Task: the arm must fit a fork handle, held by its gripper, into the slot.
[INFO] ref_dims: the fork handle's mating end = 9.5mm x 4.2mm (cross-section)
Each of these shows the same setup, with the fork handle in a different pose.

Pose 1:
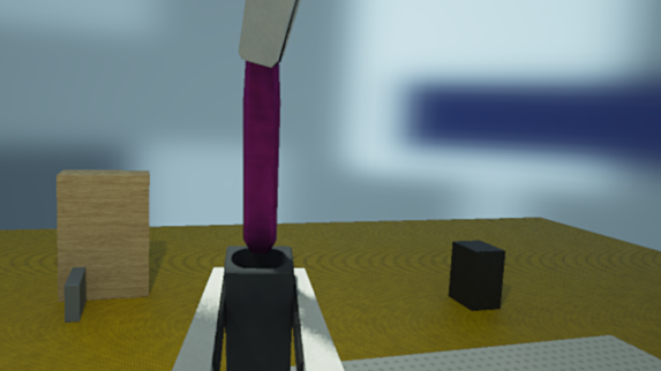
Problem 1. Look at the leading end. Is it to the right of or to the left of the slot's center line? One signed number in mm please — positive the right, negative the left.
0.1
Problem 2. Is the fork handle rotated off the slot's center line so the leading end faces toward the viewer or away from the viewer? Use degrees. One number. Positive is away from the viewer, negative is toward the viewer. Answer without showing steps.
0
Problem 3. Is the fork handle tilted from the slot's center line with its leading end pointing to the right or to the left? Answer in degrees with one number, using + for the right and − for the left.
0
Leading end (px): (259, 251)
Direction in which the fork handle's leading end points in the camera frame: [-0.01, 0.93, 0.36]

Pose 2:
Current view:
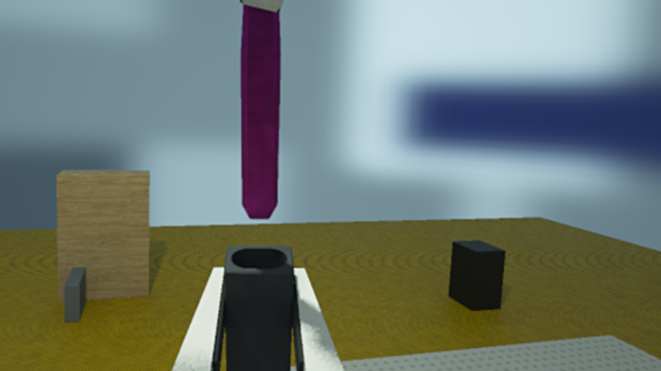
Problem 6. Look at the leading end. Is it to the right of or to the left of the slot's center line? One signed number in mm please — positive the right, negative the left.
0.0
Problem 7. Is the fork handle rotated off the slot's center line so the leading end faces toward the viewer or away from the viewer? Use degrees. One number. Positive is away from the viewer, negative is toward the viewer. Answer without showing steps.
0
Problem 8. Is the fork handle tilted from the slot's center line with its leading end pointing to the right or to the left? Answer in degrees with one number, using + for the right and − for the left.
0
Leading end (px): (259, 217)
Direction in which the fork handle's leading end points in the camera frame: [-0.01, 0.93, 0.36]

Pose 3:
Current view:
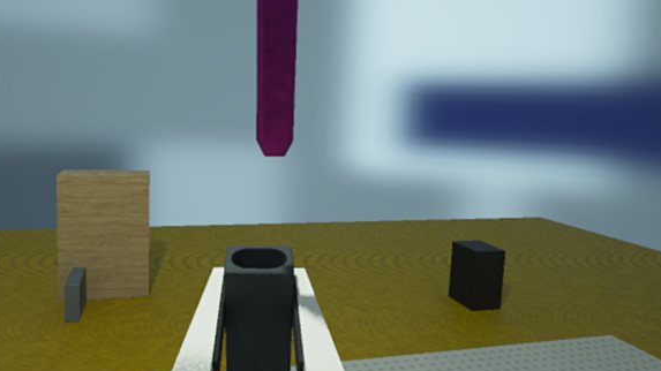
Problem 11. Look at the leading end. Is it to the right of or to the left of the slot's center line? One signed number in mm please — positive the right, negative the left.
3.7
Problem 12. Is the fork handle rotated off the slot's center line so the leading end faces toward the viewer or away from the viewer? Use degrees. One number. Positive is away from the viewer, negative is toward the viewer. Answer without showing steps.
0
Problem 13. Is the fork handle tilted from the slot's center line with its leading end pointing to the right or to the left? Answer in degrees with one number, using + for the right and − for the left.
0
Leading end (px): (274, 155)
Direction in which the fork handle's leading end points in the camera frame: [-0.01, 0.93, 0.36]

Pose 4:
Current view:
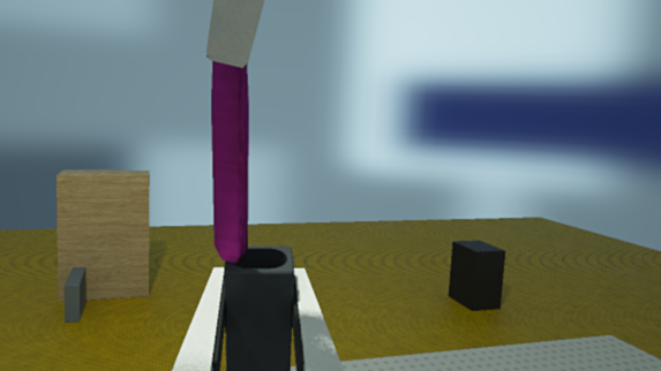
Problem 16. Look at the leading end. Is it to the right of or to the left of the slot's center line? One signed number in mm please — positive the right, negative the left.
-7.7
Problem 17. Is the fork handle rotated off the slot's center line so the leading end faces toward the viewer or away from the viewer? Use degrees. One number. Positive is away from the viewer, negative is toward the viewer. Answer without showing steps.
0
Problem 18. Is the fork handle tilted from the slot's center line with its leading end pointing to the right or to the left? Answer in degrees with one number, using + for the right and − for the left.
-1
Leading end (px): (230, 259)
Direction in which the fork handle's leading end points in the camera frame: [-0.02, 0.93, 0.37]

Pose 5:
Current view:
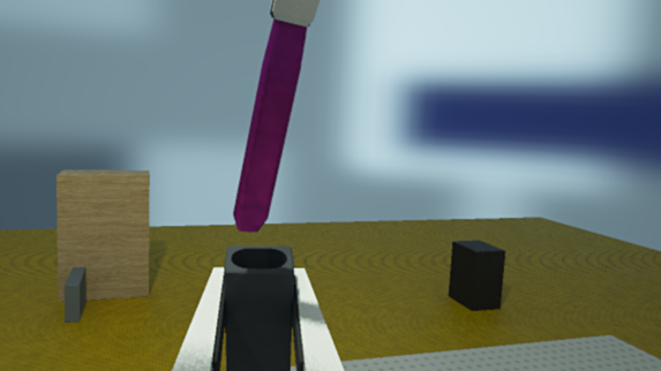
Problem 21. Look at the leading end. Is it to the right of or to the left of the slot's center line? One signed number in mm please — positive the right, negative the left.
-3.1
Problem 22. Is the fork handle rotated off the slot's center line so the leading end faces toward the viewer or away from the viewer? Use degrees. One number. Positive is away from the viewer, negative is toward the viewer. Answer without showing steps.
-4
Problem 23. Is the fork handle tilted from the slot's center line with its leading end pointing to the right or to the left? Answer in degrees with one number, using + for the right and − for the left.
-11
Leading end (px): (247, 229)
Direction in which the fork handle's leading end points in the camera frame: [-0.20, 0.94, 0.29]

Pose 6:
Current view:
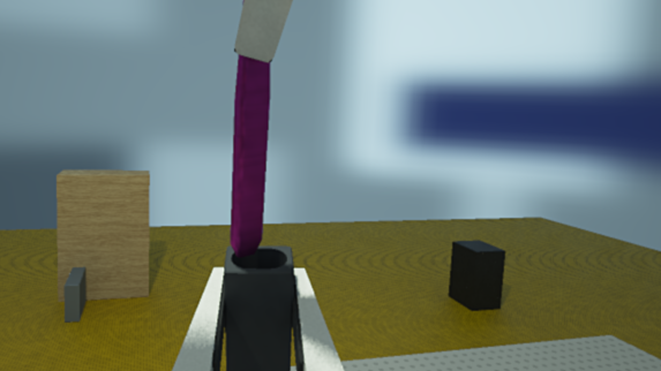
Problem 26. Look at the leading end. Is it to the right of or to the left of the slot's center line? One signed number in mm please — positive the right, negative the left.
-3.7
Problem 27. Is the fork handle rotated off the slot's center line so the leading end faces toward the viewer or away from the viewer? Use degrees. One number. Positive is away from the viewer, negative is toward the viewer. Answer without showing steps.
-2
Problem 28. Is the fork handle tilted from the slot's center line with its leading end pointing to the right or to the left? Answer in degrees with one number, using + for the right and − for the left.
-2
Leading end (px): (245, 253)
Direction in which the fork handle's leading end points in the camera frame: [-0.05, 0.94, 0.33]

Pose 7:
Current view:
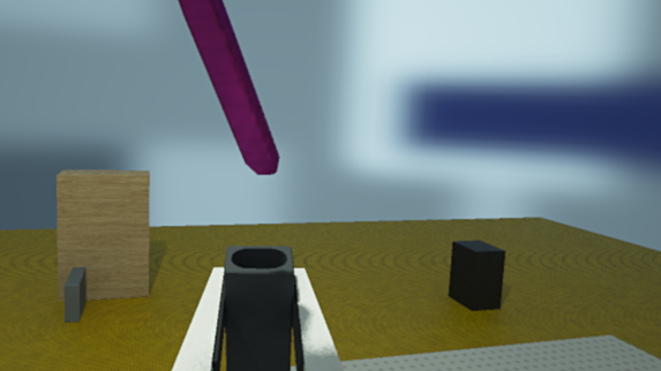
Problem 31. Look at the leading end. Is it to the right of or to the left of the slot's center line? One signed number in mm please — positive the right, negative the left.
1.8
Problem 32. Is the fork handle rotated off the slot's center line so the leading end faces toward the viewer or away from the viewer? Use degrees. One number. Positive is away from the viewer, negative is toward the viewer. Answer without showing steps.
12
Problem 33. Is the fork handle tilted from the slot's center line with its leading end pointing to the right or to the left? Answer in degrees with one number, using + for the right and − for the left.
19
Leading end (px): (266, 172)
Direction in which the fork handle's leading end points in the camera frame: [0.31, 0.79, 0.52]

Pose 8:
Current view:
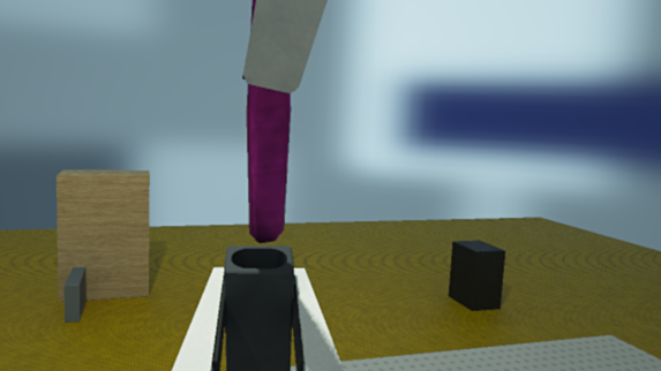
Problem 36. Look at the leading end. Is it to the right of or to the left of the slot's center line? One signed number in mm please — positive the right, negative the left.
1.9
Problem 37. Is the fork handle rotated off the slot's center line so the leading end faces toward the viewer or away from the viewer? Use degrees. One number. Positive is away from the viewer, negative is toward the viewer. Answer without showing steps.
22
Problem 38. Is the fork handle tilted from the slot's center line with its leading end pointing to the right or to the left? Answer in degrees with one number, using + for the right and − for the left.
0
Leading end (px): (266, 238)
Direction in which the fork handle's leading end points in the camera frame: [-0.01, 0.73, 0.68]
